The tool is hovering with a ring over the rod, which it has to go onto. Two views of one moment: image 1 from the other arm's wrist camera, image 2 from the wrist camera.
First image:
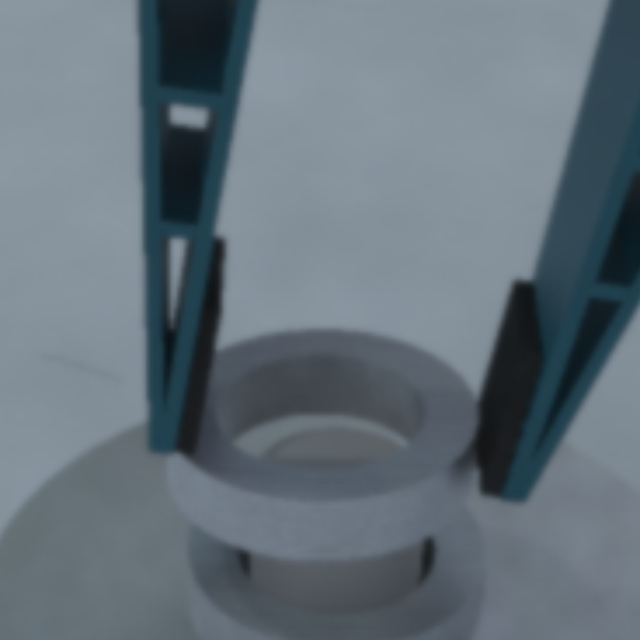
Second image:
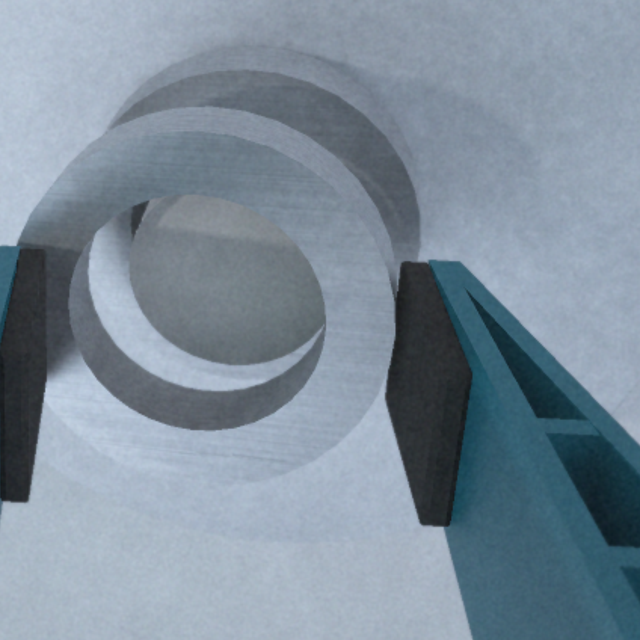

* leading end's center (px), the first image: (320, 470)
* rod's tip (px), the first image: (338, 480)
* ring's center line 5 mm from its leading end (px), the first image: (320, 431)
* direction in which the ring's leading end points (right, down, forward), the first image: [0.05, 0.80, 0.60]
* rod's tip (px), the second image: (231, 274)
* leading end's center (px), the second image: (207, 281)
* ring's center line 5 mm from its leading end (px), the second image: (198, 303)
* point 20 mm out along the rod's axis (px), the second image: (201, 386)
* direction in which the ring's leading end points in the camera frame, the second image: [0.30, -0.34, 0.89]
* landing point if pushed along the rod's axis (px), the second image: (209, 274)
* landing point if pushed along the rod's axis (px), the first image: (319, 481)

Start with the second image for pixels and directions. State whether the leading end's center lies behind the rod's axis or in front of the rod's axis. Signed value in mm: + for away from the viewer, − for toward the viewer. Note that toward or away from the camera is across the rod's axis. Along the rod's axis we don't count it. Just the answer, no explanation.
0.6

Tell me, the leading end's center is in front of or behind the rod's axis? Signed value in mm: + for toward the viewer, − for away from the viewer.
-0.6

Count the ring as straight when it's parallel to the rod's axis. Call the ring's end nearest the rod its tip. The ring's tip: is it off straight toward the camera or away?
Away, by 3°.

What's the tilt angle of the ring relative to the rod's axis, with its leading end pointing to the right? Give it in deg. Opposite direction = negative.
2

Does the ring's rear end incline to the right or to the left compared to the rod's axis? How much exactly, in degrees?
left, 2°

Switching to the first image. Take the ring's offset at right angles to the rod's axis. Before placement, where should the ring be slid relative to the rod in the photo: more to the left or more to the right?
It should be slid more to the right.
